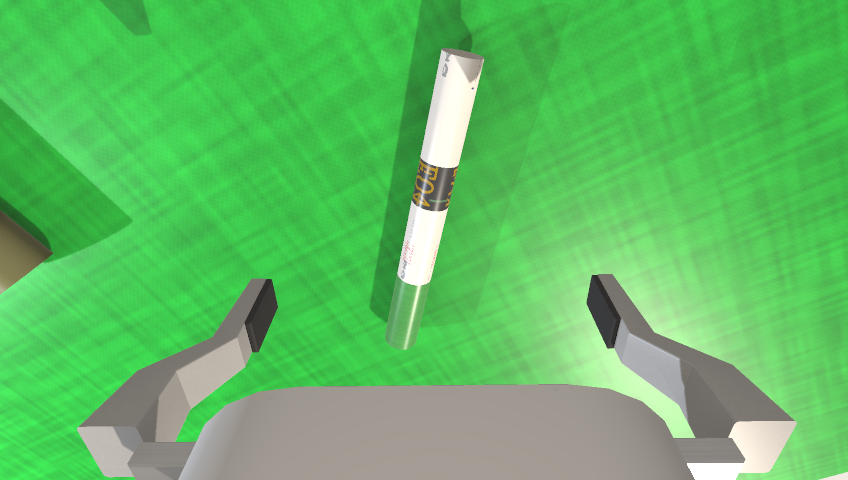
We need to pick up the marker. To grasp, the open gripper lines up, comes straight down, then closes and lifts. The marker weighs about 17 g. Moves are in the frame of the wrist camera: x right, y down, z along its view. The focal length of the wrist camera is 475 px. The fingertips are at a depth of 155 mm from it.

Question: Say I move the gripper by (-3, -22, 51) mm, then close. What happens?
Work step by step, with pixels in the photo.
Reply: Open fingertips: (306, 229) and (541, 226)
Their height above the table: 12 mm
Way in: clear.
The fingers overlap it by 4 mm from their tips.
They meet a corner or a slope.
That's too steep for friction to hold.
Answer: It slips out of the fingers as they lift.
